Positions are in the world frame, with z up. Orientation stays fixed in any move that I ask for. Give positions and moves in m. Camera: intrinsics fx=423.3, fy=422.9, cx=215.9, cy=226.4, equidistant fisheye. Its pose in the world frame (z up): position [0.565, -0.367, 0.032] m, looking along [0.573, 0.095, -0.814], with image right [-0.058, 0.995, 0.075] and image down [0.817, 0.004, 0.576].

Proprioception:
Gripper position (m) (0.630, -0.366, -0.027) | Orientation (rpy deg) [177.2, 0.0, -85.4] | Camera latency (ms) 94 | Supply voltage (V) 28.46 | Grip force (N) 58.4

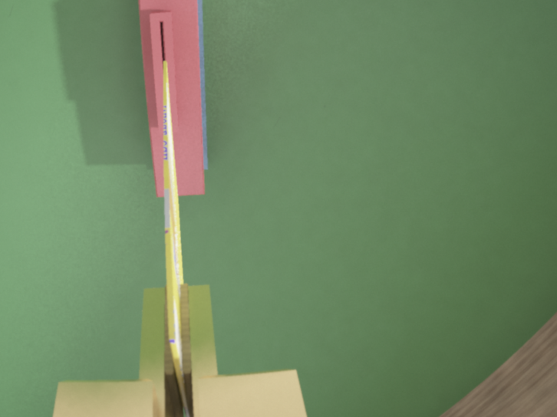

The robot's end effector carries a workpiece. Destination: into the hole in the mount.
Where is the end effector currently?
(0.630, -0.366, -0.027)
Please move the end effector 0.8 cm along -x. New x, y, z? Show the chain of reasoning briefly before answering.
Now at (0.630, -0.366, -0.027)
Move by (-0.008, 0.000, 0.000)
x: 0.630 - 0.008 = 0.622
y: -0.366 + 0.000 = -0.366
z: -0.027 + 0.000 = -0.027
Answer: (0.622, -0.366, -0.027)
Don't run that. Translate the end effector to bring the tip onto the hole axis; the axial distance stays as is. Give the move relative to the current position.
(0.001, -0.005, 0.000)
